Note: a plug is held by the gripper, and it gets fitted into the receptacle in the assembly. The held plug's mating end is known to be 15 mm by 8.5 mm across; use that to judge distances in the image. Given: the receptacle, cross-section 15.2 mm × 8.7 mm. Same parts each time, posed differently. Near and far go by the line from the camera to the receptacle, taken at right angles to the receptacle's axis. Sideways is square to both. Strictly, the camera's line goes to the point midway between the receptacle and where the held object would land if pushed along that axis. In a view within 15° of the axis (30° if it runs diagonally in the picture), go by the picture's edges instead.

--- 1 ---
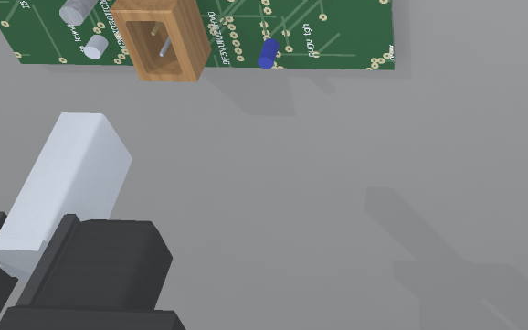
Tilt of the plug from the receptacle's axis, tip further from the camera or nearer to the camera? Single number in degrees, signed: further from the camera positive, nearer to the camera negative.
-5
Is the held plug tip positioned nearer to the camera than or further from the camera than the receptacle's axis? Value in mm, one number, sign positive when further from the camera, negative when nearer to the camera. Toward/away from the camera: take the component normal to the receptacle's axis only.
1.4
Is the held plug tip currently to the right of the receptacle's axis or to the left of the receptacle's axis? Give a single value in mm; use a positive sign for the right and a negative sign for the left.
-1.3
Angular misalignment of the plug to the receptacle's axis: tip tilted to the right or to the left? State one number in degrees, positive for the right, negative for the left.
-4
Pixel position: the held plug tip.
(98, 136)

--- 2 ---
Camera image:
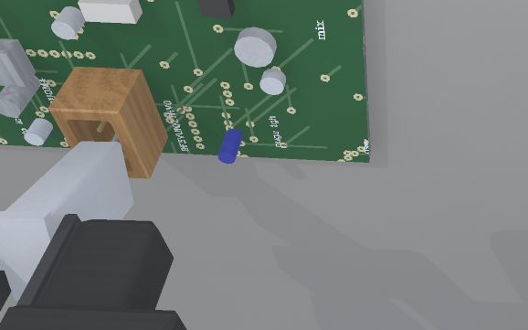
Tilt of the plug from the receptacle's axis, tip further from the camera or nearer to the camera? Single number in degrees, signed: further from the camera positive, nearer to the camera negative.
19
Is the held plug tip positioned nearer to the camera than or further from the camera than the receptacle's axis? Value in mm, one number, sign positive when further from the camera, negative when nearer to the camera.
3.7
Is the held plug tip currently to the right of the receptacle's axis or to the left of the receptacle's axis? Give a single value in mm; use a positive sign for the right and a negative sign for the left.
3.4
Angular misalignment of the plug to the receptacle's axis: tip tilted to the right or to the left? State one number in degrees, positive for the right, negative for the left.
10
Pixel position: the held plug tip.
(107, 173)

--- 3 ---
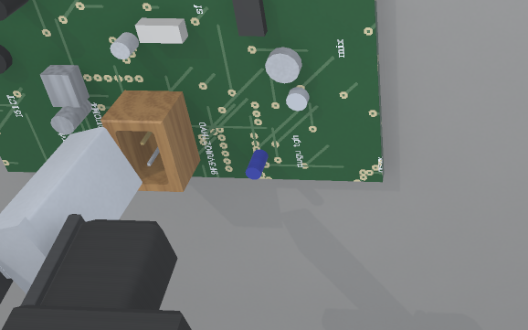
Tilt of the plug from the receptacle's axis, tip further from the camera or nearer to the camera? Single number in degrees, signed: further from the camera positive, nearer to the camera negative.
1
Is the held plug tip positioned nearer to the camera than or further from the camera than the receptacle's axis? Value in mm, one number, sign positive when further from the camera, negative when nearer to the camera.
-6.6
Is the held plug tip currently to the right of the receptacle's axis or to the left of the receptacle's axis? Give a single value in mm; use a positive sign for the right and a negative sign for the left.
-5.8
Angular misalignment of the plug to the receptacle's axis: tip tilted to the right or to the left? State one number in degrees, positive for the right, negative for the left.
0
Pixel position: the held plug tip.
(107, 159)

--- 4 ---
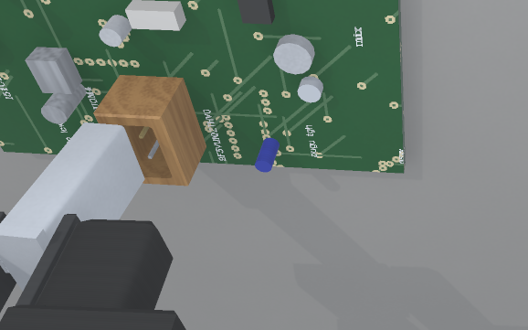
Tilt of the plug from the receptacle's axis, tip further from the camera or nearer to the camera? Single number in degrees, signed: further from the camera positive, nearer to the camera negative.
1
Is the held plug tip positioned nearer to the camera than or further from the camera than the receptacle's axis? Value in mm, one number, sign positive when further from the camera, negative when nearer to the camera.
-0.3
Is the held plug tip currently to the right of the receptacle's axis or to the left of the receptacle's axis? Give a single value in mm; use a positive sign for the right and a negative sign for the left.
-4.5
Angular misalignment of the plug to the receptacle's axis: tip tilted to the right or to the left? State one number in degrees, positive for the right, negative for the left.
3
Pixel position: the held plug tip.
(115, 151)

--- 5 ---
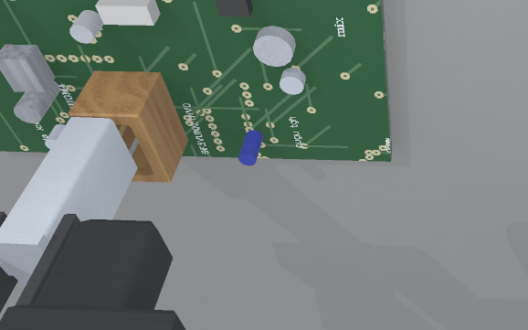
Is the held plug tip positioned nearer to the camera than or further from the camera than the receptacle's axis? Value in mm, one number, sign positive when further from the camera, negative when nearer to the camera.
-0.6
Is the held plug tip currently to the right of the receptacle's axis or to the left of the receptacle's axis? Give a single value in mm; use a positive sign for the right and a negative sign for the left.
-3.3
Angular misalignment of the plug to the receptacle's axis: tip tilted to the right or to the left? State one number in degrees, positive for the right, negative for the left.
1
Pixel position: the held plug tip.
(105, 143)

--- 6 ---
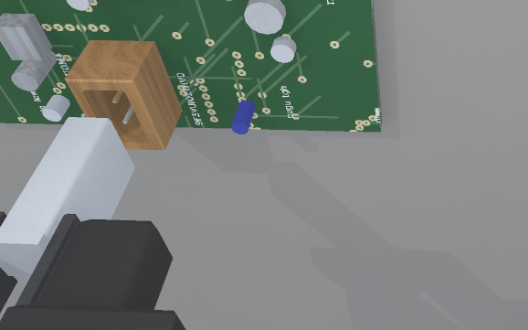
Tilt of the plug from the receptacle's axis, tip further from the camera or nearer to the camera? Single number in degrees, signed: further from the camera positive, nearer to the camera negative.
0
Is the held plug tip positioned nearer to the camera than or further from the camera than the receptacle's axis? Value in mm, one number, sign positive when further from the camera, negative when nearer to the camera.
0.0
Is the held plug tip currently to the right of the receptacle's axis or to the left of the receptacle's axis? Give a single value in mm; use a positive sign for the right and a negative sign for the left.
0.0
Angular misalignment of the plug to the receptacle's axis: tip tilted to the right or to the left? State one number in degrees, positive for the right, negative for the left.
0
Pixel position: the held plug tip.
(103, 143)

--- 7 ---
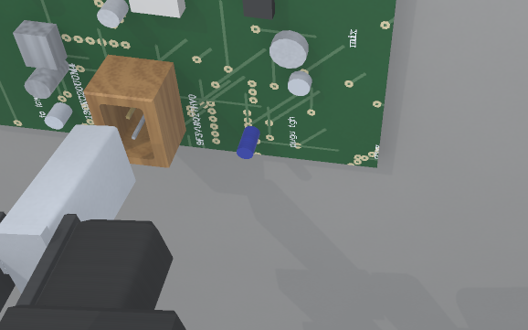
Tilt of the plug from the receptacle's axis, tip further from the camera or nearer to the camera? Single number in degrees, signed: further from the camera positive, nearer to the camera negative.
4
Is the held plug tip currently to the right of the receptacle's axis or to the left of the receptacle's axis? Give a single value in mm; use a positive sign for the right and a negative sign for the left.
-1.6
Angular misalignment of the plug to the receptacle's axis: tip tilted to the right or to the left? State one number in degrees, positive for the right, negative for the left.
3
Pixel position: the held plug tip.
(106, 153)

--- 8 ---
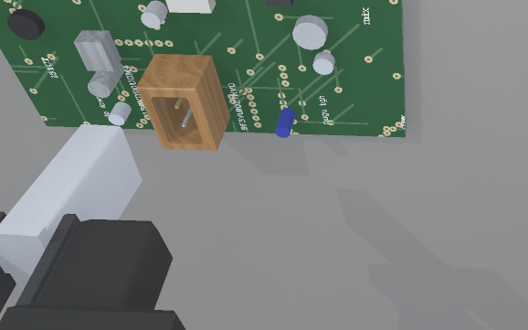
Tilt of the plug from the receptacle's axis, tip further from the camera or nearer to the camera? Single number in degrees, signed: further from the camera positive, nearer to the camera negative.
4
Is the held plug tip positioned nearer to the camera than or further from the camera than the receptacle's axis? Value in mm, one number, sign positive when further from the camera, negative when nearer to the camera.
-6.8
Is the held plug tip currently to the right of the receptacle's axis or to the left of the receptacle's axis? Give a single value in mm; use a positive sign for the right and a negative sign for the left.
-8.8
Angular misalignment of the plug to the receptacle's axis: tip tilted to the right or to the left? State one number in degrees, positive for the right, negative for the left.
5
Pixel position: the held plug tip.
(113, 153)
